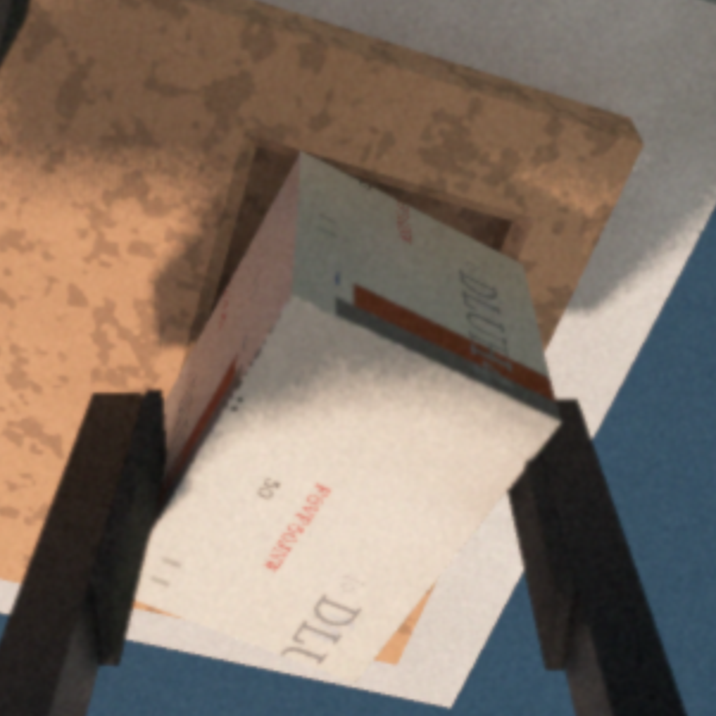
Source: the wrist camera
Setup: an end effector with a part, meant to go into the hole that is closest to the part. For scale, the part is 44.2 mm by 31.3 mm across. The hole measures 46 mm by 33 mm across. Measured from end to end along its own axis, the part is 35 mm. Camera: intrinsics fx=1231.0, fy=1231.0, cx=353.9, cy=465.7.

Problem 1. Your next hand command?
Turn the part 11 degrees anticlockwise, as seen from its tail end. Then guide it straight in.
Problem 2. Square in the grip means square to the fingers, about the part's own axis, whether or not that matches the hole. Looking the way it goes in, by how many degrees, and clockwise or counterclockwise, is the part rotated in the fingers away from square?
It's rotated 28° clockwise away from square.
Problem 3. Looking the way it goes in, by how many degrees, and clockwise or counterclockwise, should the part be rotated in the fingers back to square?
It should be rotated 28° counterclockwise back to square.
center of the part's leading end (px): (330, 345)
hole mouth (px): (333, 346)
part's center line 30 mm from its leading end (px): (327, 485)
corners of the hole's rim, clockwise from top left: (255, 152), (514, 228), (396, 505), (172, 451)
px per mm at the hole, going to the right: 7.6
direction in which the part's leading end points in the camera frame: [-0.01, -0.60, 0.80]
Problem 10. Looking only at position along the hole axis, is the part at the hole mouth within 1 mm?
yes
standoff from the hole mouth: 0.2 mm
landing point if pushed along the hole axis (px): (330, 344)
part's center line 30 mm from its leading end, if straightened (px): (327, 485)
